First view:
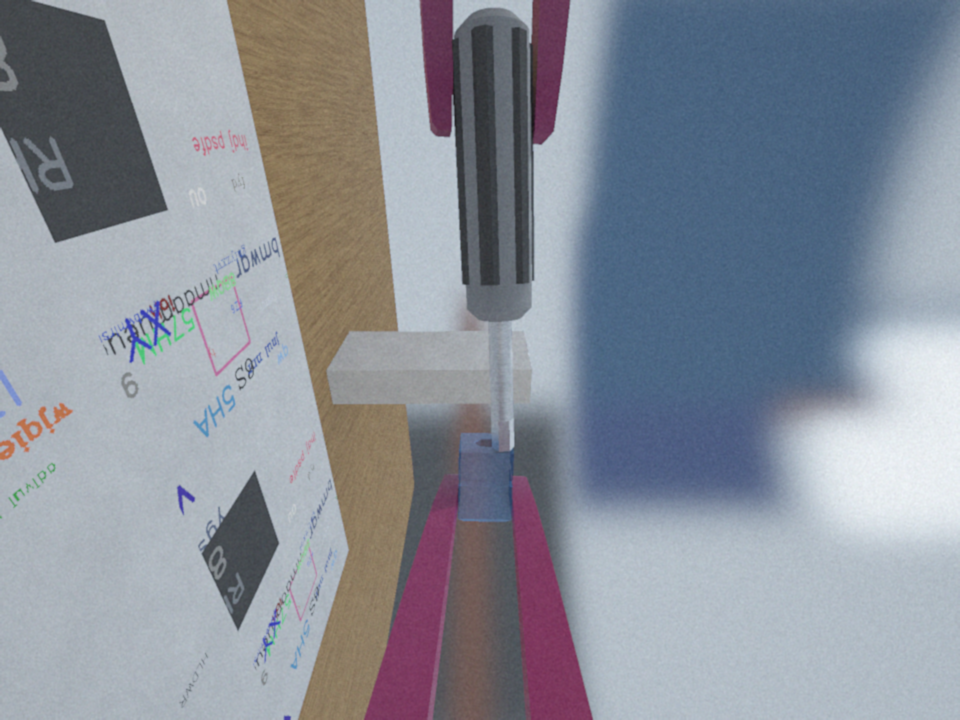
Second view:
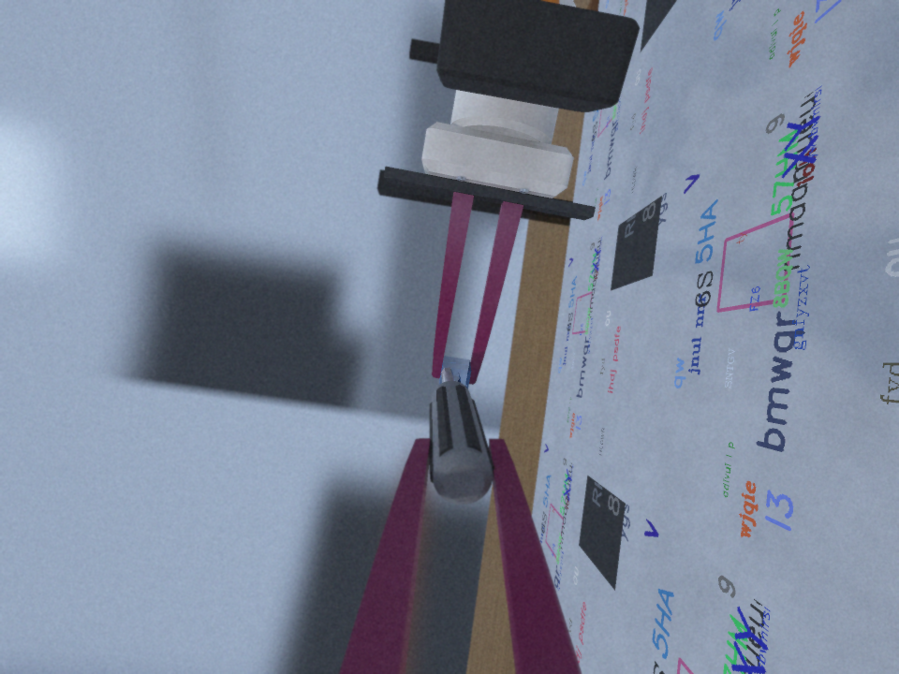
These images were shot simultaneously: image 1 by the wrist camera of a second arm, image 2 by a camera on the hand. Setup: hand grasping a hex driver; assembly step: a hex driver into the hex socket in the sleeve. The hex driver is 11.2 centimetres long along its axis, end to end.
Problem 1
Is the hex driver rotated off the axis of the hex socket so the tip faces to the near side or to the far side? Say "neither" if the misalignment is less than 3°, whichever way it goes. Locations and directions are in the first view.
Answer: neither
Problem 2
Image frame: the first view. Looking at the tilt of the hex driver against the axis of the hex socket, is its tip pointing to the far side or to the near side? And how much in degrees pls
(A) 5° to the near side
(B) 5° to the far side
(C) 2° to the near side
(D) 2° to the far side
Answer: D
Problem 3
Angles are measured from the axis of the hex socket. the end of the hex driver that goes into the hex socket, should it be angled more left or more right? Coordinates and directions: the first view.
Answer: left
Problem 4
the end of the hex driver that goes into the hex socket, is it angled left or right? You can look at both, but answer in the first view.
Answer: right
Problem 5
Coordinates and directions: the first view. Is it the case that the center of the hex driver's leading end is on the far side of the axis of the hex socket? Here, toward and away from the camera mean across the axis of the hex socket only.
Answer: No
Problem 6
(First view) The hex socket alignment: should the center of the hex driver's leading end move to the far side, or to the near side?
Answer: Far side
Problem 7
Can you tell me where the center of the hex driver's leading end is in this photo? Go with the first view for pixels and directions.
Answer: (503, 448)
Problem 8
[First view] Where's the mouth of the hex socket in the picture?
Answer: (486, 442)
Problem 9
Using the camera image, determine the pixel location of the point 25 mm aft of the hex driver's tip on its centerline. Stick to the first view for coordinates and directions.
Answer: (500, 369)
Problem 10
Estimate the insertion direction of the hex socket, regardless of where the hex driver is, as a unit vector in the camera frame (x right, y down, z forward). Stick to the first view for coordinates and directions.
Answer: [-0.02, 0.98, 0.21]
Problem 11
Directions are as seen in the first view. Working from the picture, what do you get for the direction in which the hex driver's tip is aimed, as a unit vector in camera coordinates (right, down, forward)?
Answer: [0.04, 0.97, 0.25]
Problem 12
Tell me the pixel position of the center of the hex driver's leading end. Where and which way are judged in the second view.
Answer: (447, 372)
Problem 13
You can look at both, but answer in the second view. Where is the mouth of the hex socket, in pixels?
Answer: (454, 381)
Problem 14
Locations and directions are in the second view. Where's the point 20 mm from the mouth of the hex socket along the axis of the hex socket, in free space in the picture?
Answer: (454, 394)
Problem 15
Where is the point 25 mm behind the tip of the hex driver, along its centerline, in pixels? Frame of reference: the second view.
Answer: (449, 386)
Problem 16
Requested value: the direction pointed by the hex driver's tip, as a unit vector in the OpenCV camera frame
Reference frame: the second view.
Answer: [-0.05, -0.21, 0.98]
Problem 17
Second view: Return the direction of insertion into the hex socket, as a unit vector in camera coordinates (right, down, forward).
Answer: [0.01, -0.23, 0.97]
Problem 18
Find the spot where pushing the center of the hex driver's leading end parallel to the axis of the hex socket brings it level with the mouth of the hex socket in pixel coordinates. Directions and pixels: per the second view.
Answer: (447, 372)
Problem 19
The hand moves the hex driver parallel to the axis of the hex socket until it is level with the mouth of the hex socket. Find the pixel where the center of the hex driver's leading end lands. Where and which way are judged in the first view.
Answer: (503, 449)
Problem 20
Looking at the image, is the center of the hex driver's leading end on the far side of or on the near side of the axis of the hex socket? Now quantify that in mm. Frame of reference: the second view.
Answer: 5.5 mm to the near side
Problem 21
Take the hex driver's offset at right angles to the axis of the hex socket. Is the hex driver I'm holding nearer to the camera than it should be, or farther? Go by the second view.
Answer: It's nearer than it should be.
